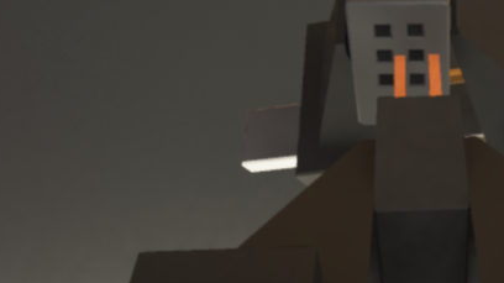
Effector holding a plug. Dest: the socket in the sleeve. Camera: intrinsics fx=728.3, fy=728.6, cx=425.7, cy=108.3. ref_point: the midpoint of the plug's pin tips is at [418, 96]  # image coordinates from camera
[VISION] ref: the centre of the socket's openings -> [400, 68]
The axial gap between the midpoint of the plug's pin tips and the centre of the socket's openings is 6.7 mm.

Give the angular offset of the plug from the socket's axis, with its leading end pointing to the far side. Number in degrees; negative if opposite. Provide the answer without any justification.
1

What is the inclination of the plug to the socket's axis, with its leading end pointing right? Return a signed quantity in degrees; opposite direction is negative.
-2

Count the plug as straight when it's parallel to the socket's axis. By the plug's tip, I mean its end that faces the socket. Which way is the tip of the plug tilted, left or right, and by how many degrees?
Left, 2 degrees
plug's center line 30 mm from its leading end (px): [423, 253]
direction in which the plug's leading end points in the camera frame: [-0.03, -0.67, 0.74]
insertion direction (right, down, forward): [0.01, -0.69, 0.73]
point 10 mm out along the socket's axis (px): [398, 110]
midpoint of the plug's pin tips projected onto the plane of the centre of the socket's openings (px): [418, 69]
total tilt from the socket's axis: 2°
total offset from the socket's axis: 2.9 mm
